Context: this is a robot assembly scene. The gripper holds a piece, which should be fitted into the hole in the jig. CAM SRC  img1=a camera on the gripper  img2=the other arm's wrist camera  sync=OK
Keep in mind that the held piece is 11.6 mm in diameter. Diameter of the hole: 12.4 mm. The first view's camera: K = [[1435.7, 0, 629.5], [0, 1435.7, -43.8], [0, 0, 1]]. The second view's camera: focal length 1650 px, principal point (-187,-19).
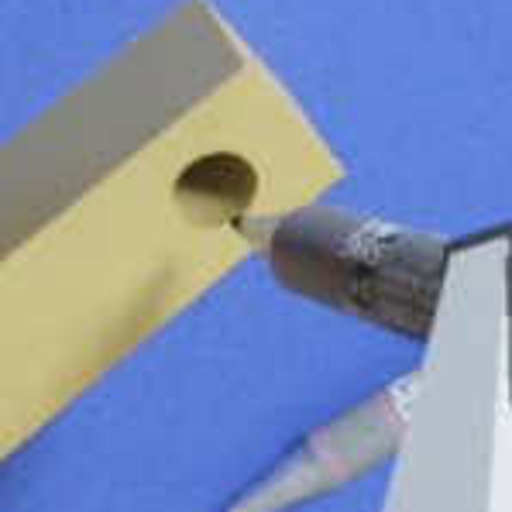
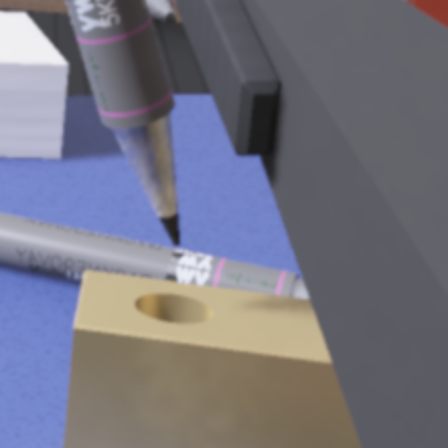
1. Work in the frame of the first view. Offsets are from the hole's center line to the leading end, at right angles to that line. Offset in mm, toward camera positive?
1.2 mm

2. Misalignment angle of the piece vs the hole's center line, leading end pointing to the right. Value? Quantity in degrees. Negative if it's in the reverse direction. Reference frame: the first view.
-17

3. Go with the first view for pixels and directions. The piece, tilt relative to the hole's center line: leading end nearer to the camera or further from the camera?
Further

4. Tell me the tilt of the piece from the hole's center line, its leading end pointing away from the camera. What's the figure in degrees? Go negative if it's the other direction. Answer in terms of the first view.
+14
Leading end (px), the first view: (233,221)
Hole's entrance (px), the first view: (215,190)
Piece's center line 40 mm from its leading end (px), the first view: (377,270)
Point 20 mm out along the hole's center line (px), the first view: (252,261)
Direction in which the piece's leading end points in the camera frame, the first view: [-0.63, 0.00, 0.78]
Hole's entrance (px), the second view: (173,308)
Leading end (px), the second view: (177,244)
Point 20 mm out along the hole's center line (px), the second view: (185,189)
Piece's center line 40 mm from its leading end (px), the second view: (110,16)
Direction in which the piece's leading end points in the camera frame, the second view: [0.31, 0.91, 0.26]
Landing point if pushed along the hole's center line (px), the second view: (170,310)
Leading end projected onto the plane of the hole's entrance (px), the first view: (213,183)
